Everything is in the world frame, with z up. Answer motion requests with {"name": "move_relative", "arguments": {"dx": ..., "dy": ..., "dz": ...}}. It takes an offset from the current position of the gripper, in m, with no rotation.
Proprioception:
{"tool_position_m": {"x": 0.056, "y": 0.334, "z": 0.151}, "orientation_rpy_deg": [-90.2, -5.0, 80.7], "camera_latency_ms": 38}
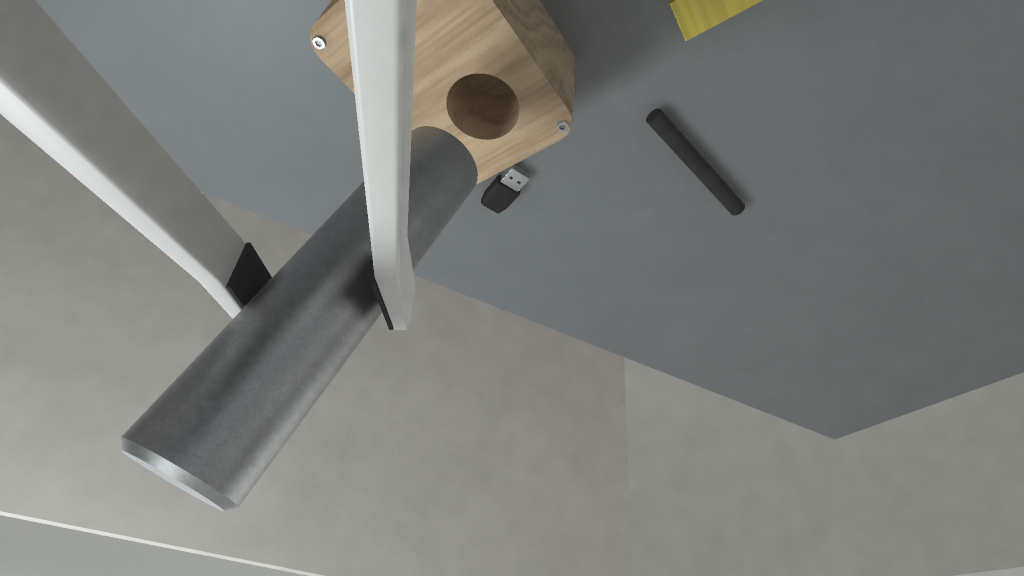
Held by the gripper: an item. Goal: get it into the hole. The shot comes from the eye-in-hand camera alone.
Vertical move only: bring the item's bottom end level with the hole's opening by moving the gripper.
{"name": "move_relative", "arguments": {"dx": 0.000, "dy": 0.000, "dz": -0.037}}
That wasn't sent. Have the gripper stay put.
{"name": "move_relative", "arguments": {"dx": 0.000, "dy": 0.000, "dz": 0.000}}
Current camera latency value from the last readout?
38 ms
